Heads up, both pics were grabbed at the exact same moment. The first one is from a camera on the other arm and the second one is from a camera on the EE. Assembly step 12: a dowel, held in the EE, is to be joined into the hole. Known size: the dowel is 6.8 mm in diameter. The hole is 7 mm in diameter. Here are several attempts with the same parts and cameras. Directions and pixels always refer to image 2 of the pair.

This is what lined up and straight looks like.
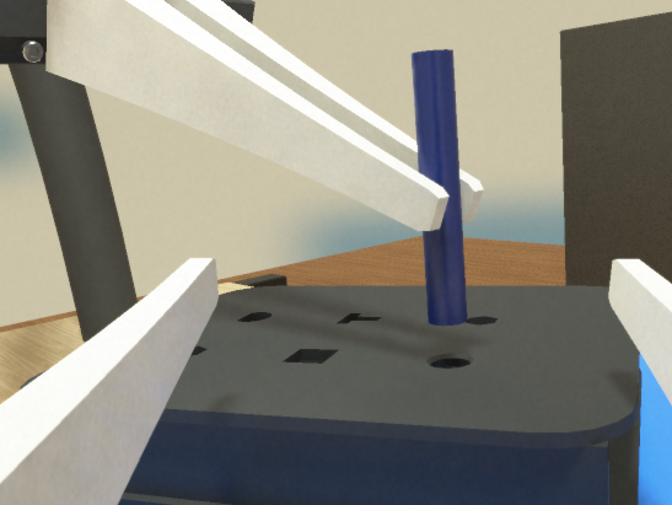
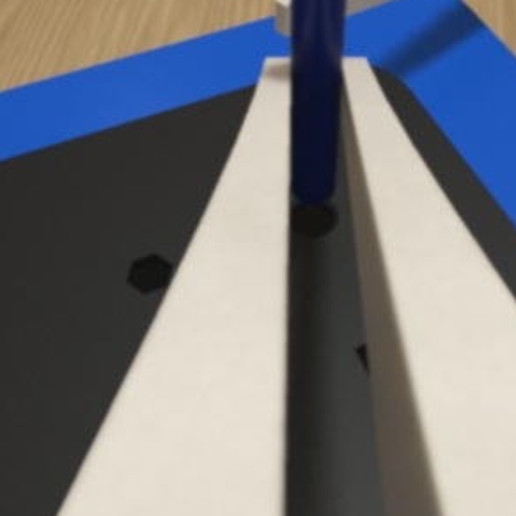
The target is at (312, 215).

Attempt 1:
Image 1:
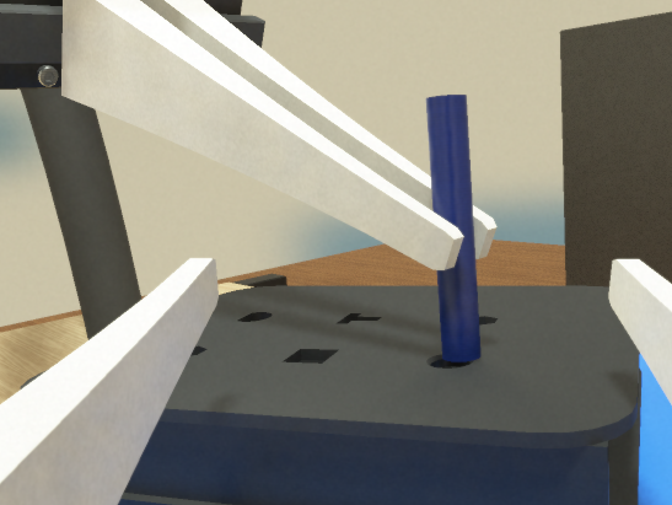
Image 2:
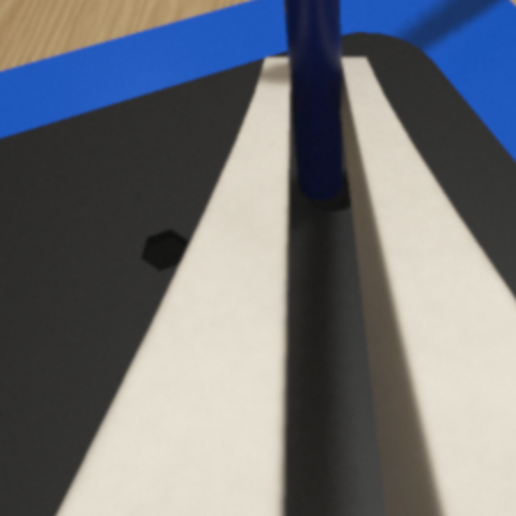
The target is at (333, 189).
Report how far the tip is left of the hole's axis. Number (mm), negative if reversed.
+2.0
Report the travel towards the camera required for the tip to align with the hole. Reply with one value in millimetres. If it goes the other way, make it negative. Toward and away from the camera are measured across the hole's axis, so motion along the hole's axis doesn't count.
+1.0
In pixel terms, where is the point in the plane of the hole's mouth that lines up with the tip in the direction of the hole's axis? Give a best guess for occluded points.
(320, 183)

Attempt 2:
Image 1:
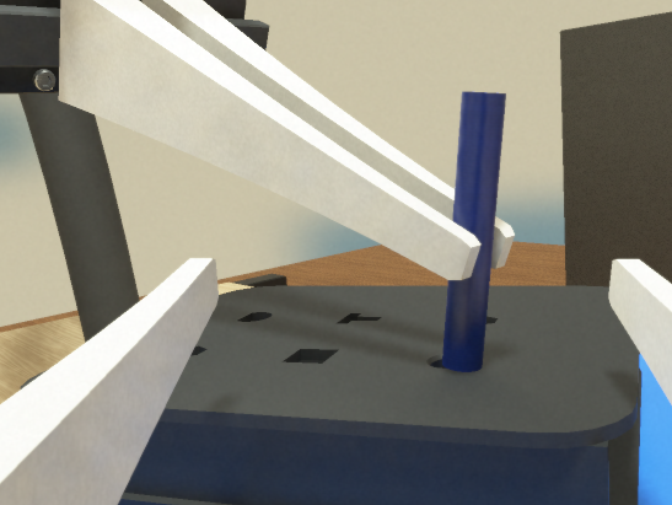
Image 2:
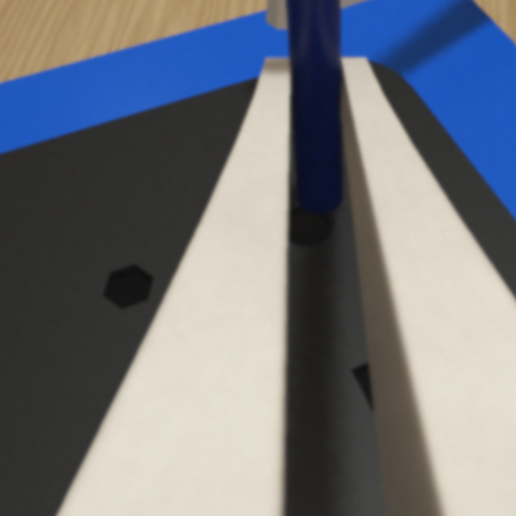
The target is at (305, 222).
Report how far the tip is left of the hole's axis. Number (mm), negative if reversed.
-2.0
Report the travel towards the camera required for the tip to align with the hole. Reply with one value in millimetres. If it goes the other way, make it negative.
+4.4
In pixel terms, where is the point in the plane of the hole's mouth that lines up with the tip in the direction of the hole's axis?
(319, 199)

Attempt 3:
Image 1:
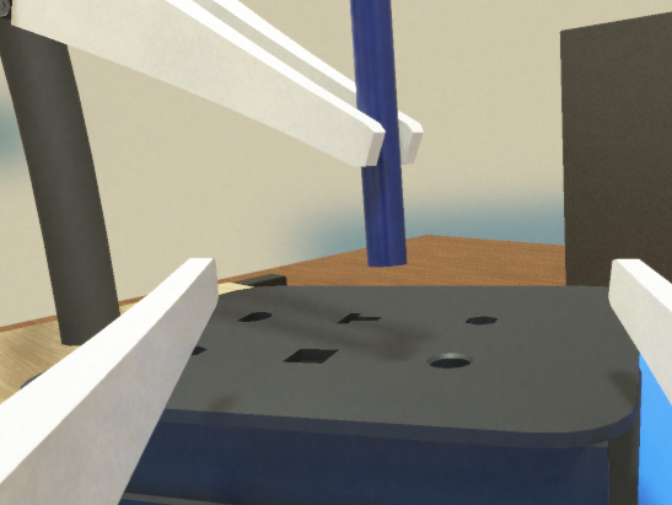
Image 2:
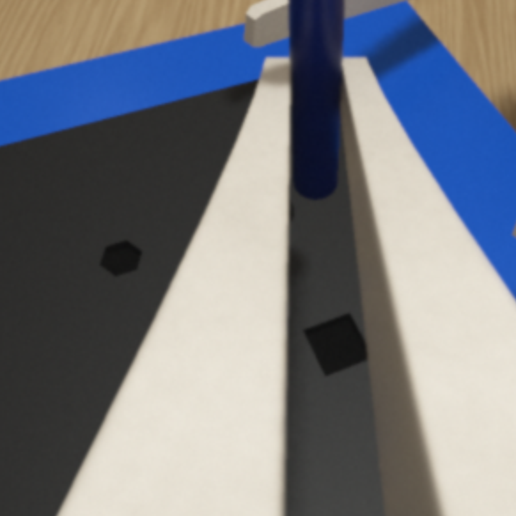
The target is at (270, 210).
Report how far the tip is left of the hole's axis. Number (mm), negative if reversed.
-6.8
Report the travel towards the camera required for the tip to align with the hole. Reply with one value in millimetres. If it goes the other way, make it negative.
-7.0
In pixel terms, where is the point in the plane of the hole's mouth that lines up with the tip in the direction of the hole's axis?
(307, 248)
